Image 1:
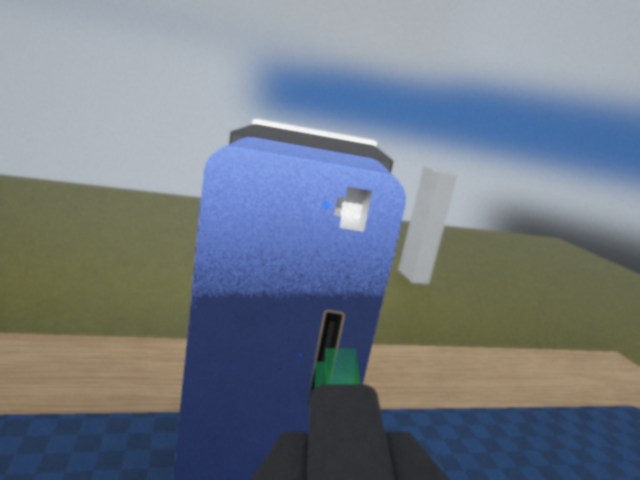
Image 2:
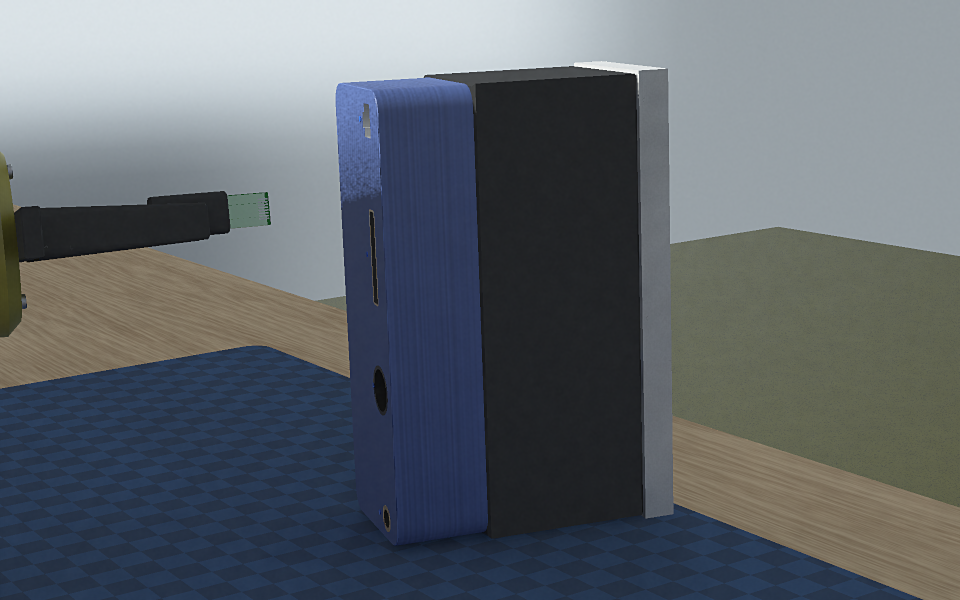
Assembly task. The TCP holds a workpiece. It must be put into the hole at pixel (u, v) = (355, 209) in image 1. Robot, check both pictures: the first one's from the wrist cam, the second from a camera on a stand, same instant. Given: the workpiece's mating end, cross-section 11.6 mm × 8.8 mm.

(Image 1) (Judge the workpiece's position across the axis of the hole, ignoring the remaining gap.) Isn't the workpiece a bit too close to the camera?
No
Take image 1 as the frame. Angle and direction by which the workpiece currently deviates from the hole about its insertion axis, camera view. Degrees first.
10° counterclockwise
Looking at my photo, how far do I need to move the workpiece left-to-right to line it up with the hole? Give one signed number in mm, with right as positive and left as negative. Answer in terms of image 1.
+10.4 mm
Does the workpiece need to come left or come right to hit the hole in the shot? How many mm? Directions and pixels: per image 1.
Right, 10.4 mm
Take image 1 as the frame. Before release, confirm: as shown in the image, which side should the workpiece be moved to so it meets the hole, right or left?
Right
